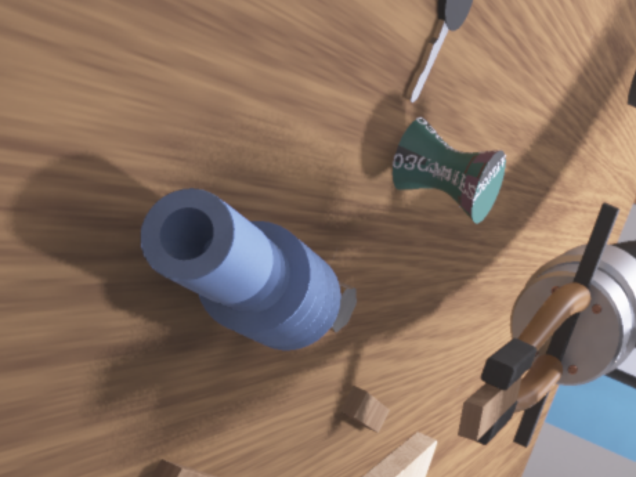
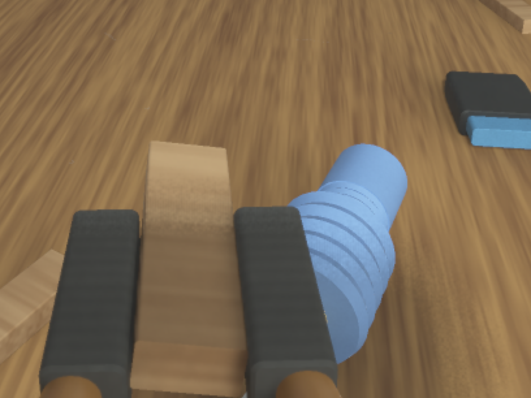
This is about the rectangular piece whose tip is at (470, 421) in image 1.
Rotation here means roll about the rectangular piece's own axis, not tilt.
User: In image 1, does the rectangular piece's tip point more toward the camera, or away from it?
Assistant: toward
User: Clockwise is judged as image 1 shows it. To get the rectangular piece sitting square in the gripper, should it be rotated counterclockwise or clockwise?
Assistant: clockwise
